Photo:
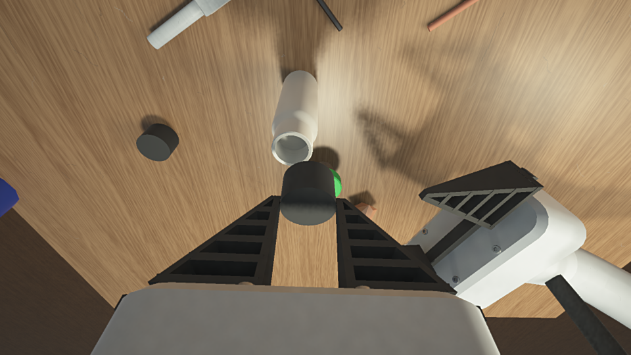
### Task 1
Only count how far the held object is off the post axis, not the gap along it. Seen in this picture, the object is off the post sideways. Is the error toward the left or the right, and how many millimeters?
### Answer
Toward the right, 11 mm
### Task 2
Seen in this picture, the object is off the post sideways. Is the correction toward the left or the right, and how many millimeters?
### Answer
Toward the left, 11 mm
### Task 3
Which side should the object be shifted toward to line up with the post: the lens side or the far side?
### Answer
the lens side
